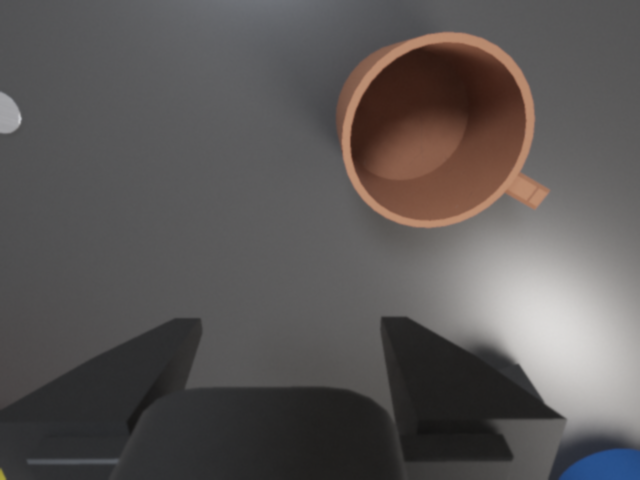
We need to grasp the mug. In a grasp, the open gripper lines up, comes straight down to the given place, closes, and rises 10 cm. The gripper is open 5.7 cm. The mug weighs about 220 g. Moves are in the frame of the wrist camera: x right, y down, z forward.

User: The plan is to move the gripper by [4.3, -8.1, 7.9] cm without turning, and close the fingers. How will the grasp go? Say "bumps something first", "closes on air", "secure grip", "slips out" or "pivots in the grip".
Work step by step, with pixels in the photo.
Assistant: Open fingertips: [330, 136] and [441, 135]
Their height above the table: 5.1 cm
Way in: clear.
The fingers overlap it by 2.8 cm from their tips.
Width at the pads: 0.4 cm
Once gripped, the pads press on it head-on.
Weight: about 220 g
Center of mass: [423, 129], 4.6 cm horizontally from the middle of where it's gripped
The pads can hold that.
Answer: secure grip
